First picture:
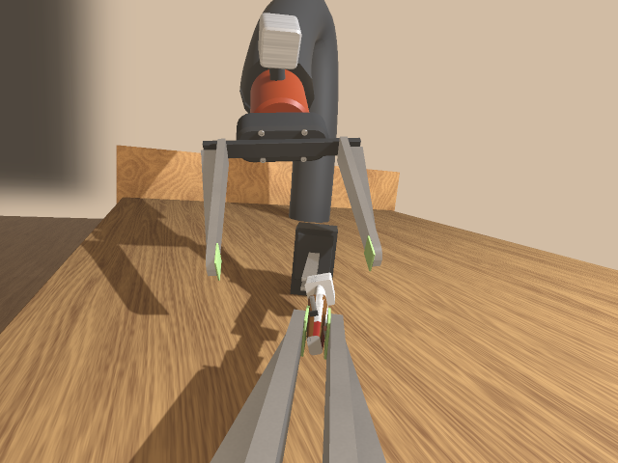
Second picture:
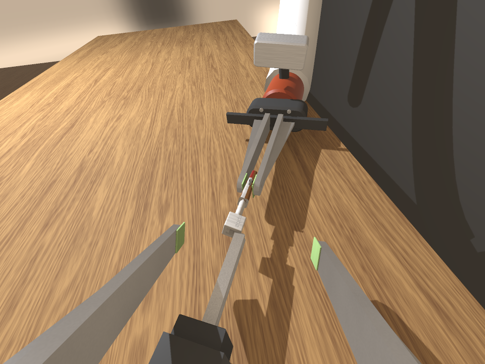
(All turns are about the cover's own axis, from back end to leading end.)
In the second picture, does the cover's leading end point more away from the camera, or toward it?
Toward

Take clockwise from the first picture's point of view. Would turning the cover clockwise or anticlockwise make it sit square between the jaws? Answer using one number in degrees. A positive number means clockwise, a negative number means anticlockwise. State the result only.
17

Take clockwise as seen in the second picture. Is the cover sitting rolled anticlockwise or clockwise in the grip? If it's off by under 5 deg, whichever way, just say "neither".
Clockwise

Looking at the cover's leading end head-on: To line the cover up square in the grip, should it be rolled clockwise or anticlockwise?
Anticlockwise

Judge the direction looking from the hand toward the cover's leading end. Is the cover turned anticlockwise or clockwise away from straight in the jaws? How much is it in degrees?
17 deg anticlockwise
